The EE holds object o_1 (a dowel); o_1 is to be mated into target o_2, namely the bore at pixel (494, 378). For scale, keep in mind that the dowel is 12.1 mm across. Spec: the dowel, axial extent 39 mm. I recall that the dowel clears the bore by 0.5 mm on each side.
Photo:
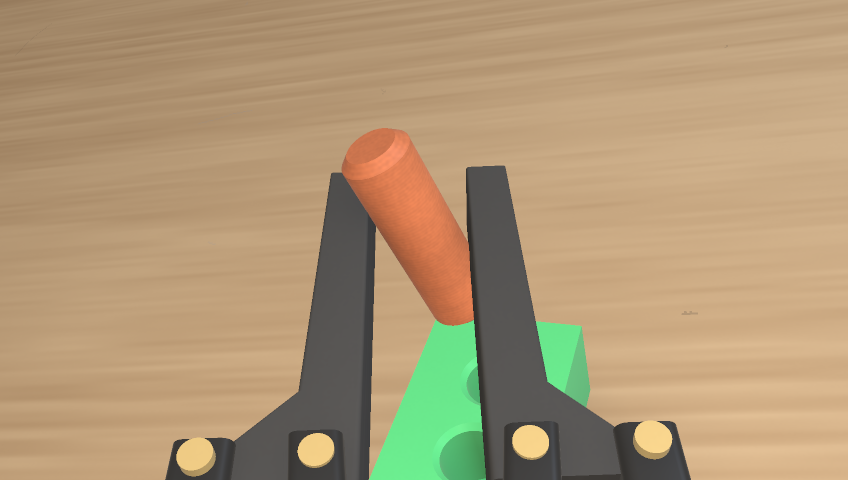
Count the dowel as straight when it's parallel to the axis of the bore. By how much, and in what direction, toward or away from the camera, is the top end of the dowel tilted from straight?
2.4° away from the camera
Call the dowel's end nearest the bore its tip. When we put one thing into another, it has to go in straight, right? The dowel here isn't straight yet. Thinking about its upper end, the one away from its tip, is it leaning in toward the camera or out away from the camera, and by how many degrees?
Out away from the camera, 2.4 degrees.
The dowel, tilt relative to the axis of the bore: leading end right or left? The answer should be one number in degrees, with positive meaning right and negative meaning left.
12.1
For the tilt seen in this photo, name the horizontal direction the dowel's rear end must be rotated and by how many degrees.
Right, 12.1°
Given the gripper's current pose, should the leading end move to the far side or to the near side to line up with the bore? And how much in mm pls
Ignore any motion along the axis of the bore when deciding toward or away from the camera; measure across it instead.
Far side, 11 mm
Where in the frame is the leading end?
[466, 306]
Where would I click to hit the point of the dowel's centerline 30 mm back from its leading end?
[395, 187]
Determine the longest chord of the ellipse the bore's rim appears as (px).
59 px
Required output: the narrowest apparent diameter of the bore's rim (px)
46 px
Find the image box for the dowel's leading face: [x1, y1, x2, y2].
[444, 288, 487, 324]
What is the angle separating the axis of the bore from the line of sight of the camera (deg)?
39.7°
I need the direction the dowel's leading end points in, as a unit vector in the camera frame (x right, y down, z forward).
[0.42, 0.69, 0.59]
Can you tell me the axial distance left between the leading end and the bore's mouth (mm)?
34 mm
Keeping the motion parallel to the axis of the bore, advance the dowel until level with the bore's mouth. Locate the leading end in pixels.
[495, 418]
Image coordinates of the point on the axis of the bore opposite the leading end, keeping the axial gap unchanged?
[466, 265]
